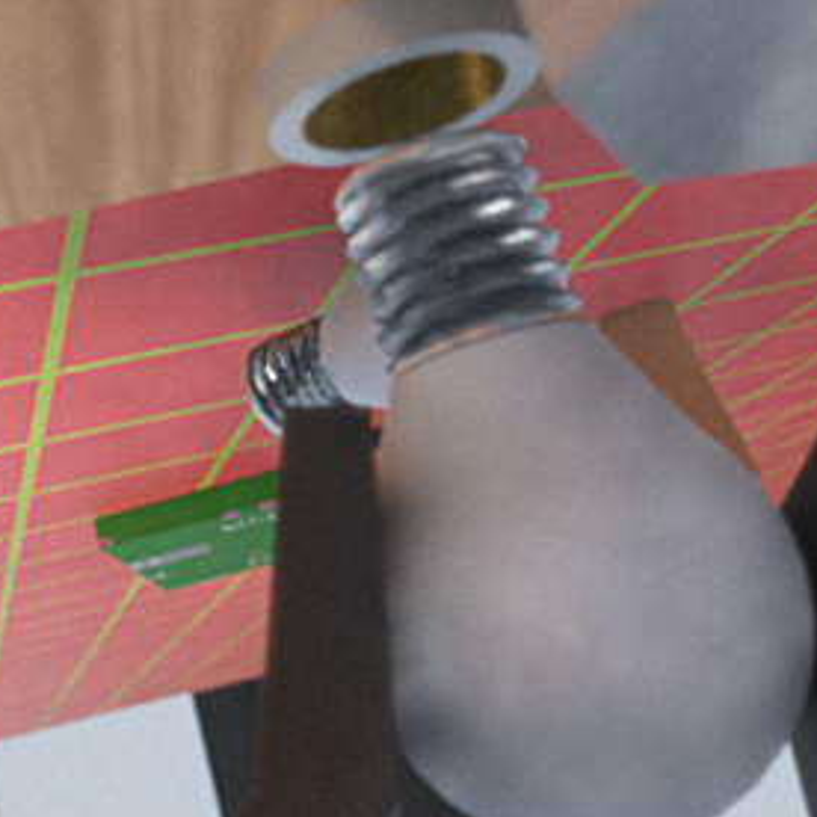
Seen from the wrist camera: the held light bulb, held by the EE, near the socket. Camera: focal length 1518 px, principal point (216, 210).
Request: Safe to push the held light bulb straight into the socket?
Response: Yes. It's lined up and straight, so push it straight in.
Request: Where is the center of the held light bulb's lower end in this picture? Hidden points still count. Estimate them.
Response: (427, 170)
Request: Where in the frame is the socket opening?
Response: (404, 104)
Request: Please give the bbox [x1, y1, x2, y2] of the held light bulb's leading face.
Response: [333, 125, 520, 211]
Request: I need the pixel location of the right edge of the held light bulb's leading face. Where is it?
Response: (521, 138)
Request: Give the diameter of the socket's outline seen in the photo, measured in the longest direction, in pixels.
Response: 216 px
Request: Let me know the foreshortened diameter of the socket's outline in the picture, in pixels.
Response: 79 px
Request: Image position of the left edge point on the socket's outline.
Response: (302, 137)
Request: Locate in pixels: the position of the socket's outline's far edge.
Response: (415, 139)
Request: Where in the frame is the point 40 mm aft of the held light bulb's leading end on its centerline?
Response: (628, 768)
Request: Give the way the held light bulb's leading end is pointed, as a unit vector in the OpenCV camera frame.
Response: [-0.26, -0.91, 0.34]
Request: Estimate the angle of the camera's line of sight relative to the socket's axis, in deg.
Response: 68°
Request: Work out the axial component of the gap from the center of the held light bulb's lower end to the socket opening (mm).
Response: 5.2 mm
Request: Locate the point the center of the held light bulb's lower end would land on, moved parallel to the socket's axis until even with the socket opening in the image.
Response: (405, 103)
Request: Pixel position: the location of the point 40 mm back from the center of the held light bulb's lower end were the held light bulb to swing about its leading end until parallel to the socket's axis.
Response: (622, 769)
